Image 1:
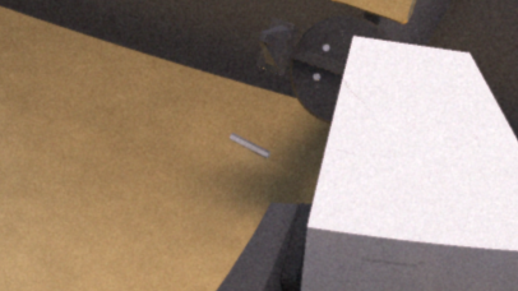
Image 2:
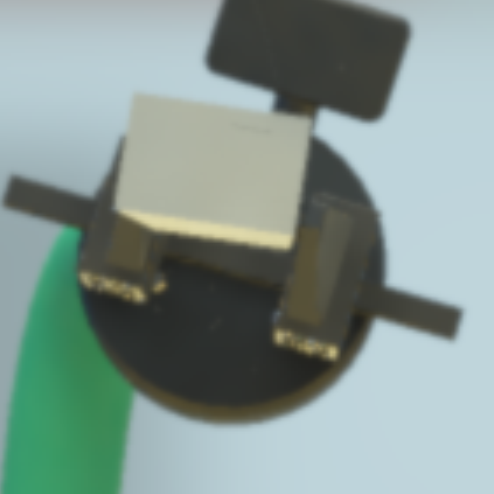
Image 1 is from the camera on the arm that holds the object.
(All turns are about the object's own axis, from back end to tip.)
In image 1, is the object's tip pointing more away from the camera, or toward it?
away
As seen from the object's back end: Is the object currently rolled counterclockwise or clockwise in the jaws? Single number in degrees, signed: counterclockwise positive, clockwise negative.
-8
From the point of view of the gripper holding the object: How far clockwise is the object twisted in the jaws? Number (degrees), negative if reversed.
+8
